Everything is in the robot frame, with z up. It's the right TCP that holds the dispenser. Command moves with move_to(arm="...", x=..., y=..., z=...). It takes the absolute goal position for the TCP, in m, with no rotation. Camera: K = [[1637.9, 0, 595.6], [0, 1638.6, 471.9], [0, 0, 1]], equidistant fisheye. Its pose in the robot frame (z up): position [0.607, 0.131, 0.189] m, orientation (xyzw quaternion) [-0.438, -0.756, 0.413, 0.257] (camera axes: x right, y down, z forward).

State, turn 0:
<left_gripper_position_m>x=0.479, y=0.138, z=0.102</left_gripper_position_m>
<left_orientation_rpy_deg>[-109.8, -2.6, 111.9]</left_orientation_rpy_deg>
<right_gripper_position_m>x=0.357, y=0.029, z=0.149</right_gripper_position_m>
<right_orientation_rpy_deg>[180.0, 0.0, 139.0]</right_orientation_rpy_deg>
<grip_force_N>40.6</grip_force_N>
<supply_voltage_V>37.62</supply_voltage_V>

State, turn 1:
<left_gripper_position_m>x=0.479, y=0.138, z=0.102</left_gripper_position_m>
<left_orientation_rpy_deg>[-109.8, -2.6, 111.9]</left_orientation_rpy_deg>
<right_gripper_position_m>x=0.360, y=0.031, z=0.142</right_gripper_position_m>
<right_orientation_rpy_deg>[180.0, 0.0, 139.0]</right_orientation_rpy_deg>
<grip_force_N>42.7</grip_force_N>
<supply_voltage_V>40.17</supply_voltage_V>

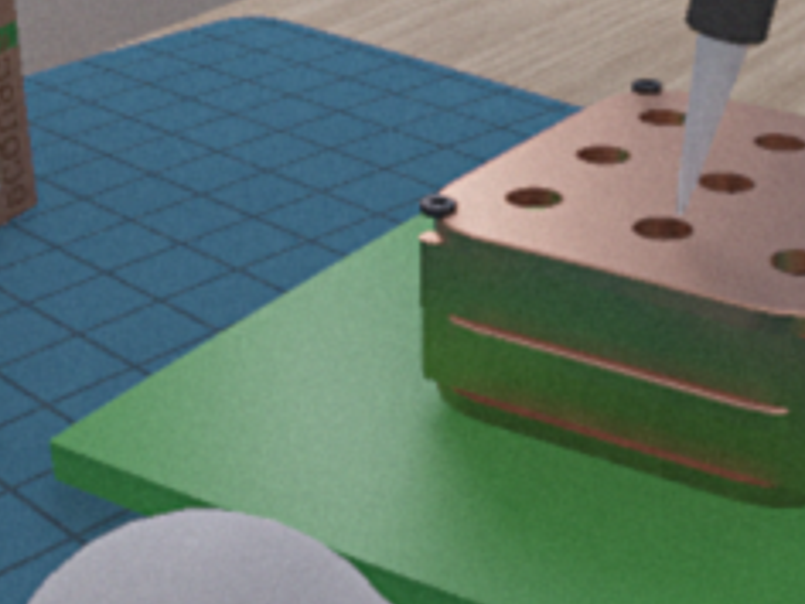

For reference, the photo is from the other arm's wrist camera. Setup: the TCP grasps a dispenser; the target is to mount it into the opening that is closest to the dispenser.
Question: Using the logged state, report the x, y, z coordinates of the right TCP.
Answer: x=0.360, y=0.031, z=0.142
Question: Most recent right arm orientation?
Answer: [180.0, 0.0, 139.0]
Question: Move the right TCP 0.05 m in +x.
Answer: move_to(arm="right", x=0.410, y=0.031, z=0.142)
